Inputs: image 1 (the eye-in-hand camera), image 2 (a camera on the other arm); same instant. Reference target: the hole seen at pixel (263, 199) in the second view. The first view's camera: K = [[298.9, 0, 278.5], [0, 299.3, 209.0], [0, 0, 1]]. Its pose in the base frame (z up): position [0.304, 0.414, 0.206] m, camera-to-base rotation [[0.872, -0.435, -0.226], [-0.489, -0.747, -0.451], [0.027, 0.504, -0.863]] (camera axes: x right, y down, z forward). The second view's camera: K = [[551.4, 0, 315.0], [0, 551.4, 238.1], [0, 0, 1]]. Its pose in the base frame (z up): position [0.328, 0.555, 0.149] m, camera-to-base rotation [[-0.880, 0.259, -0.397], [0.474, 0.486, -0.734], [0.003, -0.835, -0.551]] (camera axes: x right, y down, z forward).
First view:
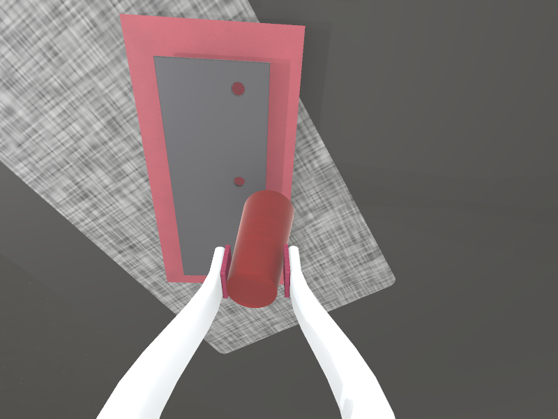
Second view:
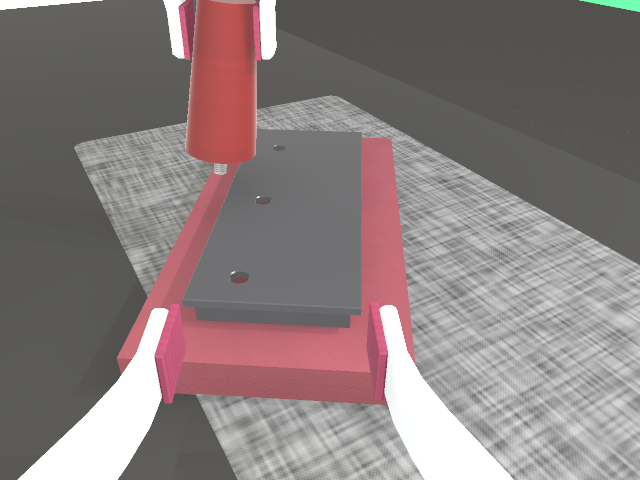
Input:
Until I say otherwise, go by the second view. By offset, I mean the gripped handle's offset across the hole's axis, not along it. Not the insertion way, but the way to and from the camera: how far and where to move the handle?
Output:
15 mm closer to the camera

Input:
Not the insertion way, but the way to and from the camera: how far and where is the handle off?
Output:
15 mm too far from the camera

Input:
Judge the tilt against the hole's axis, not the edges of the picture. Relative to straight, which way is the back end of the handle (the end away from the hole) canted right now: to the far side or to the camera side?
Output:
Far side

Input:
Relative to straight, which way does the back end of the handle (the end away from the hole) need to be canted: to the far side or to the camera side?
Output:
Camera side

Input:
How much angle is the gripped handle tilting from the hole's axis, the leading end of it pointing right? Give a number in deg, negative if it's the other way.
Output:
-7

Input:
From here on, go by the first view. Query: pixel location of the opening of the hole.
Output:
[239, 182]

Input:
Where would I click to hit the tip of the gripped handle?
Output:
[270, 202]

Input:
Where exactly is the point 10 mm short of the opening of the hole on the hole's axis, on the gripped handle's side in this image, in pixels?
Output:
[237, 188]

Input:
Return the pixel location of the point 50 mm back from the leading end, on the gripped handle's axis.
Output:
[259, 253]

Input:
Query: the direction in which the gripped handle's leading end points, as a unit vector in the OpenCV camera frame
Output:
[0.09, -0.54, 0.83]

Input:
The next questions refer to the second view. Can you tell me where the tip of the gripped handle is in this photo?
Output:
[220, 172]

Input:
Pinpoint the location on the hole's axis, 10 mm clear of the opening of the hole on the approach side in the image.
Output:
[262, 180]

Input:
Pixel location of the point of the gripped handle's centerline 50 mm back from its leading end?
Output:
[224, 62]

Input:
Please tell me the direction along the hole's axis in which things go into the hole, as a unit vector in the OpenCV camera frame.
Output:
[0.00, 0.83, 0.55]

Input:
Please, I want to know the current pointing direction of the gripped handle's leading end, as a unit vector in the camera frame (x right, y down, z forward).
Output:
[-0.12, 0.85, 0.51]

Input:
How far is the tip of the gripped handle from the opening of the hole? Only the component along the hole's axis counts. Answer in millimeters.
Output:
8 mm

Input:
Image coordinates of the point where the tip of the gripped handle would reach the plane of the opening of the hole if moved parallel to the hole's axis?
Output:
[221, 187]

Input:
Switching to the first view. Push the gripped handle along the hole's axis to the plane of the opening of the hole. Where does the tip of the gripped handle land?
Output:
[270, 197]

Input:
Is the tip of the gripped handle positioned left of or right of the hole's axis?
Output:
Right

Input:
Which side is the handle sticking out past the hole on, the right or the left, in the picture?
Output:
right

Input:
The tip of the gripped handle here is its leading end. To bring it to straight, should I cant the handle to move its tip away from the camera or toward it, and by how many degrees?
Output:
Tip away from the camera, 4°

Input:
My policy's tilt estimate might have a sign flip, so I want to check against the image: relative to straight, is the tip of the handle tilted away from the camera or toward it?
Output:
The tip is tilted toward the camera.

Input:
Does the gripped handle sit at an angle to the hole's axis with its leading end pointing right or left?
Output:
Right

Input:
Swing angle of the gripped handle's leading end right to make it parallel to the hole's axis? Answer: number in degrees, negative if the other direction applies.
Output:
-7
